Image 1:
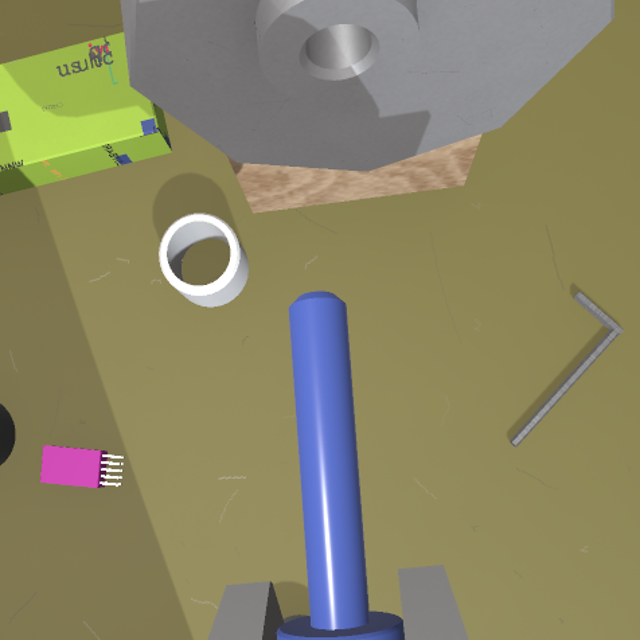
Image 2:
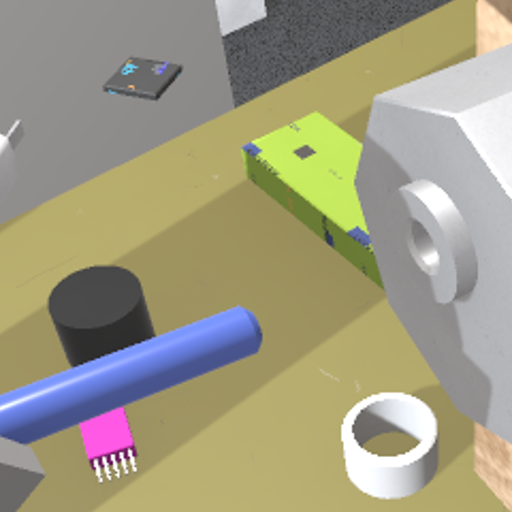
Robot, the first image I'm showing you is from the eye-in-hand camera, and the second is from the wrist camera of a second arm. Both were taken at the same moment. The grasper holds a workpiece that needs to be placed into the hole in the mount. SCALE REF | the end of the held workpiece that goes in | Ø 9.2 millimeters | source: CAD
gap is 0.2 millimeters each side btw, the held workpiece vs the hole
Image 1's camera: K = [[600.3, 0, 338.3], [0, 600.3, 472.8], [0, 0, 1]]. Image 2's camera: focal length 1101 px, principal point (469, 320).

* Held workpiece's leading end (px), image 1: (316, 297)
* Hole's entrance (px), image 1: (339, 54)
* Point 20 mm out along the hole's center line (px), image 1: (354, 193)
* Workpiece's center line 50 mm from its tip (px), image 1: (339, 614)
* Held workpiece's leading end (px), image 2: (255, 326)
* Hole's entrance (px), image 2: (421, 246)
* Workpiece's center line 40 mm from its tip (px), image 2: (36, 411)
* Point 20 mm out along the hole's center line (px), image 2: (327, 290)
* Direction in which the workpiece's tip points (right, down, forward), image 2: [0.83, -0.35, 0.43]
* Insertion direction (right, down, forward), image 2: [0.82, -0.41, 0.41]
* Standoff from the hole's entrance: 31.8 mm
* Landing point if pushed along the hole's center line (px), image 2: (401, 259)
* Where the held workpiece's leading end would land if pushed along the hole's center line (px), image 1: (294, 97)

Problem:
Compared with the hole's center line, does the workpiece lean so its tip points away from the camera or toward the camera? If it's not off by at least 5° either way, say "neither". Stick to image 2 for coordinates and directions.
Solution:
neither

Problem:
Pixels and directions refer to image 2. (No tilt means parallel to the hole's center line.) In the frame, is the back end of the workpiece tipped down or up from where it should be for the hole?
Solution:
up

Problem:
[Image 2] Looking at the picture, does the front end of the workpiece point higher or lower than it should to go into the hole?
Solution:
lower

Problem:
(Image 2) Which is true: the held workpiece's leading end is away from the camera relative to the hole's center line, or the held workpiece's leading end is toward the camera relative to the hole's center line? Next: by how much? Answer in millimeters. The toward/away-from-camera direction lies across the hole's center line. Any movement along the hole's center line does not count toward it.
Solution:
Away, 11.4 mm

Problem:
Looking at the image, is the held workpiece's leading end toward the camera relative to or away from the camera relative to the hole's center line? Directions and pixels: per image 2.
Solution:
Away

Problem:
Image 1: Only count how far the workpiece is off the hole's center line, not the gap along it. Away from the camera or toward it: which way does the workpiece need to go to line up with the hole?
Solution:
toward

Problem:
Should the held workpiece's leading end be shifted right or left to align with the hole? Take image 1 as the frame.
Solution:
Right

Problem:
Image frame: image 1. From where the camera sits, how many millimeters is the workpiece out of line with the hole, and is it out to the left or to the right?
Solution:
7.4 mm, to the left
